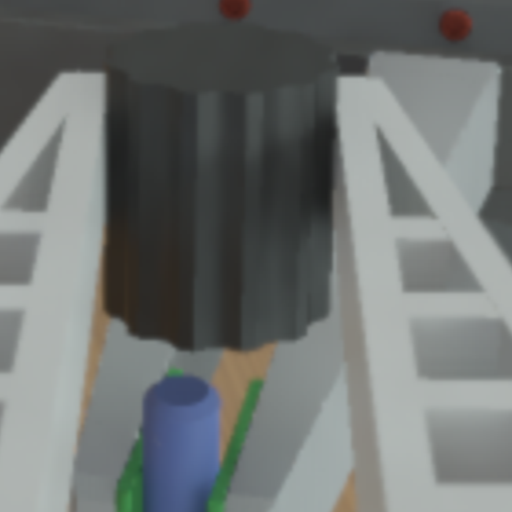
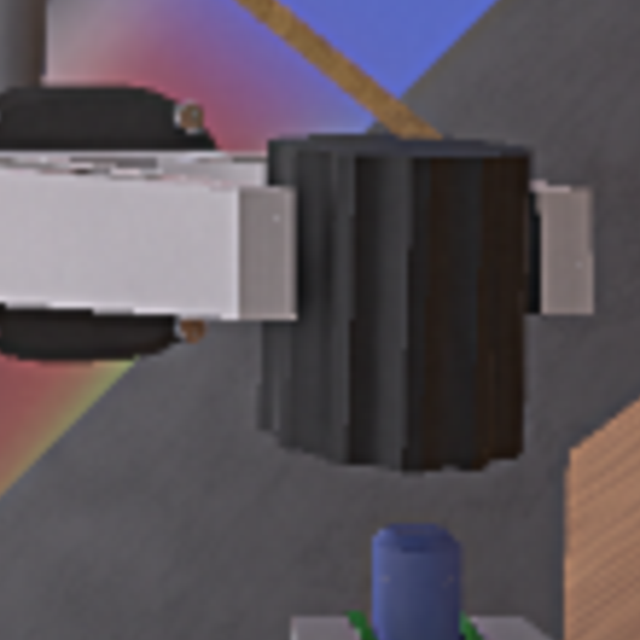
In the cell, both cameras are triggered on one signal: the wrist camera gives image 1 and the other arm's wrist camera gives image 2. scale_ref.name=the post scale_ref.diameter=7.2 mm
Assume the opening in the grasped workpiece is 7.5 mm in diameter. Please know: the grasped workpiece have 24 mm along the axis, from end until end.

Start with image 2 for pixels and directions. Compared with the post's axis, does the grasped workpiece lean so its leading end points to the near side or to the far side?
far side
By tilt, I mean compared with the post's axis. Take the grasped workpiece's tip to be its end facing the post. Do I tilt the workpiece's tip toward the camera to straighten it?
Yes.
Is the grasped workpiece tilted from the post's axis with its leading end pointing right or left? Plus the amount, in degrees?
left, 3°
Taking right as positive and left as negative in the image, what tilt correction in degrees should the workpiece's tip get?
3°
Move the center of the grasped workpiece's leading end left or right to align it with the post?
right
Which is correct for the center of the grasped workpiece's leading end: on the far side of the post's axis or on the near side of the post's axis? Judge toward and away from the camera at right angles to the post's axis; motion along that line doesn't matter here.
near side
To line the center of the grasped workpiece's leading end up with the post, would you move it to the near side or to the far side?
far side
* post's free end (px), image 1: (181, 390)
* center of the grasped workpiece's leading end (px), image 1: (216, 300)
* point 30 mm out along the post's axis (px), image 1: (185, 95)
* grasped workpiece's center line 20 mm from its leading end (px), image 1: (221, 93)
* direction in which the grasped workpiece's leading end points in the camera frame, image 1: [-0.02, 0.98, 0.22]
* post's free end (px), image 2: (416, 529)
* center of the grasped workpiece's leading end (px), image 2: (390, 433)
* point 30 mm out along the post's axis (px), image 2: (409, 165)
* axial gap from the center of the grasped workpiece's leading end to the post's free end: 8.2 mm
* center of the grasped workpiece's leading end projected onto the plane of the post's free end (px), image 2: (392, 536)
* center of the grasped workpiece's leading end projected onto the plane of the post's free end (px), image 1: (215, 377)
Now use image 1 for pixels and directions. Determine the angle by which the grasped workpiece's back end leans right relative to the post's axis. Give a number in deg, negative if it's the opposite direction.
0
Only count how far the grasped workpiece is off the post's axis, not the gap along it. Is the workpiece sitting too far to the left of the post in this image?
No
